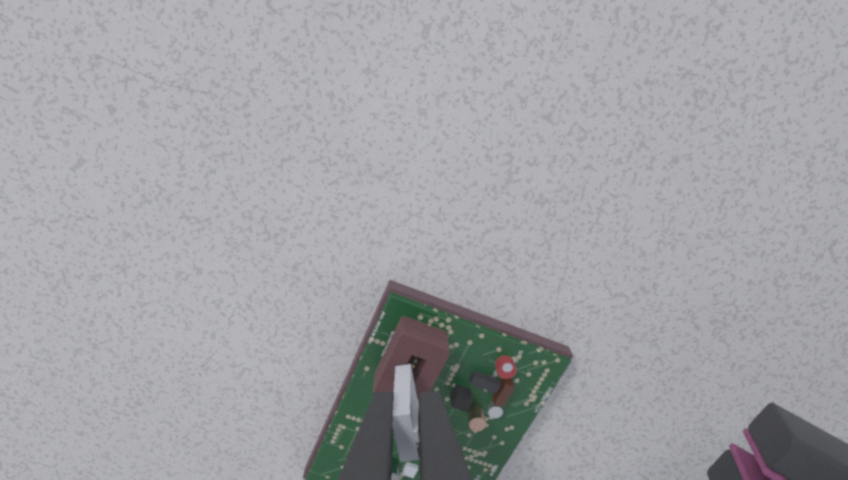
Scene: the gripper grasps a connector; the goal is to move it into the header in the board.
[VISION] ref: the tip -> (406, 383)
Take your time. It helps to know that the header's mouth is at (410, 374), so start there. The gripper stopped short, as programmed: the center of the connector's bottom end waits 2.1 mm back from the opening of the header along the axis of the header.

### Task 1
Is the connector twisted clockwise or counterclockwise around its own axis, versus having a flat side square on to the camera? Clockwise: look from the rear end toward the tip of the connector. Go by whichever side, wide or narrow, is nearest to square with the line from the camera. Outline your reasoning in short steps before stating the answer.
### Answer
Across its tip, its midline runs from (399, 384) to (414, 382)
Square to the camera, that would run from (399, 382) to (414, 383)
So it's rolled about 11° counterclockwise
So: Counterclockwise
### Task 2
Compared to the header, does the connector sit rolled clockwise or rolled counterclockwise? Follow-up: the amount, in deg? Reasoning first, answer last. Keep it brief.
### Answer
Across its tip, its midline runs from (399, 384) to (414, 382)
Matched to the header, that would run from (399, 380) to (413, 385)
So it's rolled about 32° counterclockwise
So: Counterclockwise, 32°
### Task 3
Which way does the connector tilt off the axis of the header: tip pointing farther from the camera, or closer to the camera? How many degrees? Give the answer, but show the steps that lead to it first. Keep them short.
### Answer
If it were straight, the connector would be seen about 37° from end-on
It's seen about 34° from end-on
Its rear end leans 37 - 34 = 3° closer to the camera, so its tip points farther from the camera
So: Farther, 3°
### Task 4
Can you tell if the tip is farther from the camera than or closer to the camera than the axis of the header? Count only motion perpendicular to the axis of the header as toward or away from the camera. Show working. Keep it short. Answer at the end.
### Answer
Tip at (406, 383), header at (410, 374)
Gap along the axis ≈ 2.1 mm
Pushed straight in, it lands at (406, 379)
Its miss has a component of 4.5 px farther from the camera
Scale that way ≈ 2.7 px/mm
Offset = 4.5 / 2.7 = 1.7 mm
So: Farther
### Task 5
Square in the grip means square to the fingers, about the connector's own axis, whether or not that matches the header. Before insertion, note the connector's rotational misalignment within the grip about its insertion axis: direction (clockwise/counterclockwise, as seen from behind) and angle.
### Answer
Counterclockwise, 10°
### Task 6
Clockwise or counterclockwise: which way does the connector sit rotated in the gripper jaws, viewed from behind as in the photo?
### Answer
Counterclockwise
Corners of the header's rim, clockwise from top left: (411, 354), (426, 360), (409, 393), (394, 388)
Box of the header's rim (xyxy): [394, 354, 426, 393]
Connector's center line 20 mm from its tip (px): (405, 426)
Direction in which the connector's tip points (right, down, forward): [0.00, -0.33, 0.94]
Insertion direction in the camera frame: [-0.01, -0.38, 0.92]
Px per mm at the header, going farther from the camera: 2.7
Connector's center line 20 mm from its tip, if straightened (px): (406, 429)
